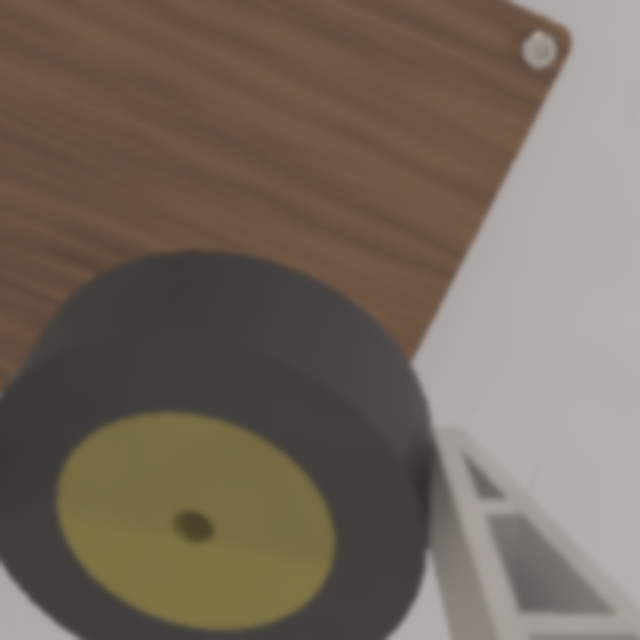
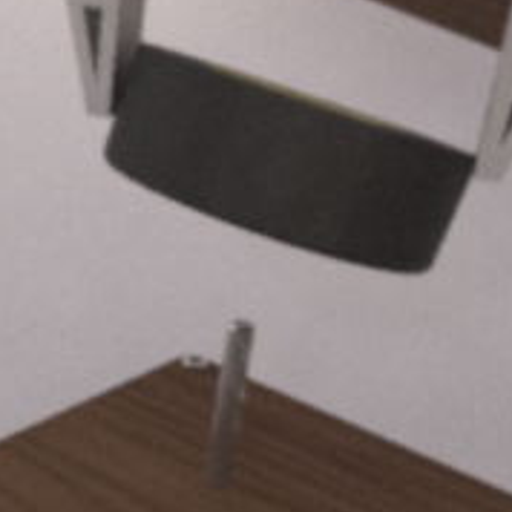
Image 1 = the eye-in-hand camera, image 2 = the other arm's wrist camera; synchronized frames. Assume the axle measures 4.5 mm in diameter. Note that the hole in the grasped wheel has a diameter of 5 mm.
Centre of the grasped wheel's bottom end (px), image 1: (226, 425)
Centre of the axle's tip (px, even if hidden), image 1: (232, 345)
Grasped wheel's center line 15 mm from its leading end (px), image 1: (199, 506)
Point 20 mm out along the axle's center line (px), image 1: (225, 407)
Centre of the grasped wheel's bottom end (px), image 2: (263, 211)
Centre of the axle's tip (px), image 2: (242, 324)
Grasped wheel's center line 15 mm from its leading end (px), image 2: (298, 119)
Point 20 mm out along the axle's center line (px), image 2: (261, 207)
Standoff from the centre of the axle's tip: 18.3 mm
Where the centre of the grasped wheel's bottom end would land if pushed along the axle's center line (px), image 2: (246, 316)
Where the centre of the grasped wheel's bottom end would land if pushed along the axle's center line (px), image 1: (232, 366)
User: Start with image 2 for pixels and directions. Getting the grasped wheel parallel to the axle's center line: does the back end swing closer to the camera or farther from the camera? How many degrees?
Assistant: Closer, 11°
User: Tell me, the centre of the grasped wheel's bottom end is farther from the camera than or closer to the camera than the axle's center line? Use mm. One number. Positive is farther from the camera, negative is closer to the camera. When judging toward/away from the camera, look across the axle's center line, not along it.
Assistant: 3.4
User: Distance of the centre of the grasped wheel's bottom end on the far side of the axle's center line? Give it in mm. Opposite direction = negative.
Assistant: 3.4
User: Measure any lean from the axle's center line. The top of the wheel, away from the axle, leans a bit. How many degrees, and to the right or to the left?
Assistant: 11° to the right
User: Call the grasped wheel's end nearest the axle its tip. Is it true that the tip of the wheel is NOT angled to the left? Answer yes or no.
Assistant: no
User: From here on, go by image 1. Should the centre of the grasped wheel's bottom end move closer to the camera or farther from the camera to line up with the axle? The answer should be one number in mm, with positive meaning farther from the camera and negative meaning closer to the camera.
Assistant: -3.4
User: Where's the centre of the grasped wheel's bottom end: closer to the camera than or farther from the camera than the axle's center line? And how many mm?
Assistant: Farther, 3.4 mm
